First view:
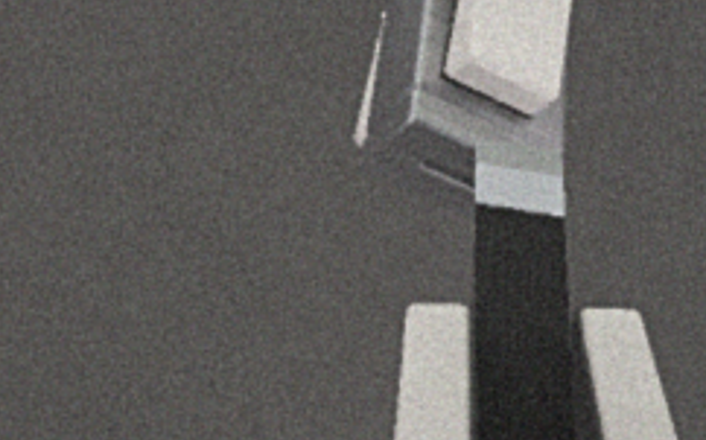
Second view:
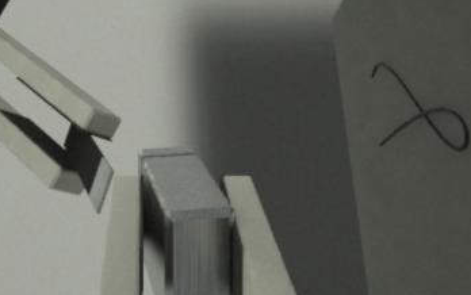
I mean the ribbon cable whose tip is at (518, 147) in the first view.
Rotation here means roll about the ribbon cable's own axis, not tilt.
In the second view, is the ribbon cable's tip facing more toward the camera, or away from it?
toward
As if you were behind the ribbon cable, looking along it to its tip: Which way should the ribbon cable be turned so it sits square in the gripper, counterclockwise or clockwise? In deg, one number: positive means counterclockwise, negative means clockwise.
11
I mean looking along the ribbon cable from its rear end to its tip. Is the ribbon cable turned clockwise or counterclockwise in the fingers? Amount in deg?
11 degrees clockwise
